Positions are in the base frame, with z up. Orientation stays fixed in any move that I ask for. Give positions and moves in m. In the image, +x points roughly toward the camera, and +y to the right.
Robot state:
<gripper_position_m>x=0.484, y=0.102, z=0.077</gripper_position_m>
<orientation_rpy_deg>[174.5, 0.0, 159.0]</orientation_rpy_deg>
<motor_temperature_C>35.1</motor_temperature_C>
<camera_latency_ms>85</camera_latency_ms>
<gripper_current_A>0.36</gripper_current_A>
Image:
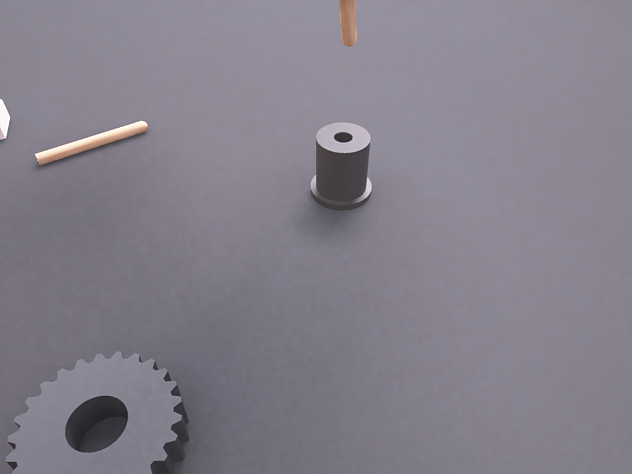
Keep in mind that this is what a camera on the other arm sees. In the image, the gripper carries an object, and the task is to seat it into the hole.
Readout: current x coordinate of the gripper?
0.484
